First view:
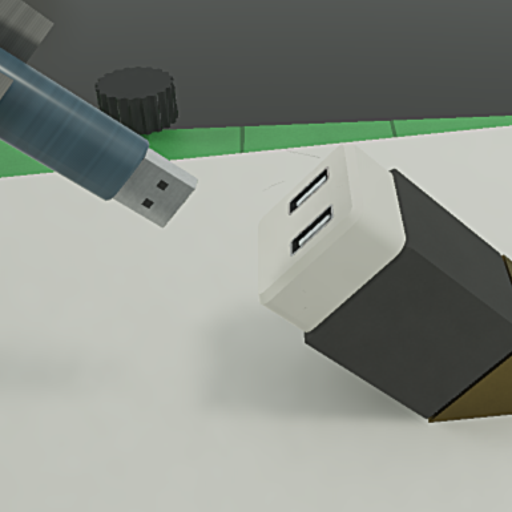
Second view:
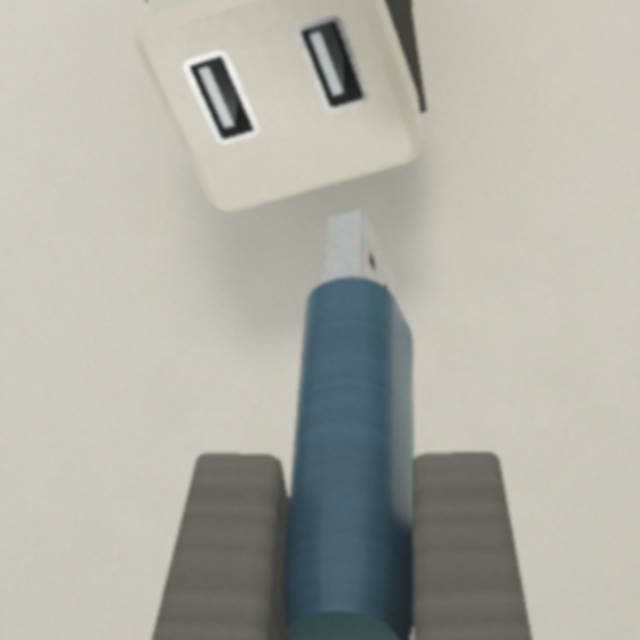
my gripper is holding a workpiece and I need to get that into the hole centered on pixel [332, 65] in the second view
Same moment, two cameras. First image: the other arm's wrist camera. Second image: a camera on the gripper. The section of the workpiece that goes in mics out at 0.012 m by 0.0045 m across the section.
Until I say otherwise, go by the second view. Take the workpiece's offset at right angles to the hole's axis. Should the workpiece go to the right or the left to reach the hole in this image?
The left
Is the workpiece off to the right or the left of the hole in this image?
The right
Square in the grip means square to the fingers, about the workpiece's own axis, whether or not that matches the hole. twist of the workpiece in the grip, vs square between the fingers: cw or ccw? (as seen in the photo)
ccw
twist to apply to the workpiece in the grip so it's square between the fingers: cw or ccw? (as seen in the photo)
cw
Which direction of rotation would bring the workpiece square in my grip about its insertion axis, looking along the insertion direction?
Clockwise
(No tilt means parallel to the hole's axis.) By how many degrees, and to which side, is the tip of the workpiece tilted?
3° to the right
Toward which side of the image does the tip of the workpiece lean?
Right
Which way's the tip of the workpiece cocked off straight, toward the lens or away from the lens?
Toward
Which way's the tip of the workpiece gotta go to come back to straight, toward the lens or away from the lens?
Away
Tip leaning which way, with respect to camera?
Toward the camera.
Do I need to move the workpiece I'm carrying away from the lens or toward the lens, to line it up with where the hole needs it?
I need to move it toward the lens.
